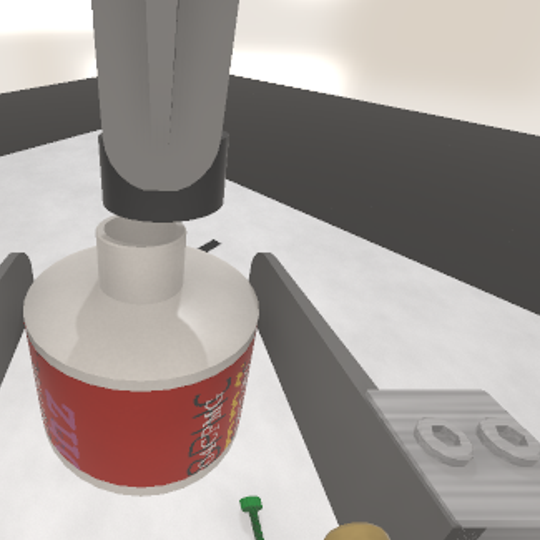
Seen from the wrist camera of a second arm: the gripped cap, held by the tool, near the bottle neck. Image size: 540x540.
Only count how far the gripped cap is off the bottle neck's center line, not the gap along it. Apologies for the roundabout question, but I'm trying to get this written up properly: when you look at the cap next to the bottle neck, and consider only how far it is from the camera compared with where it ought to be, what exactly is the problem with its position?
It's too close to the camera

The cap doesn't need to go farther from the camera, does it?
Yes, it does.

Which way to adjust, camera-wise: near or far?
Far.

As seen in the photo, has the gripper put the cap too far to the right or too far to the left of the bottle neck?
It has put it too far to the right.
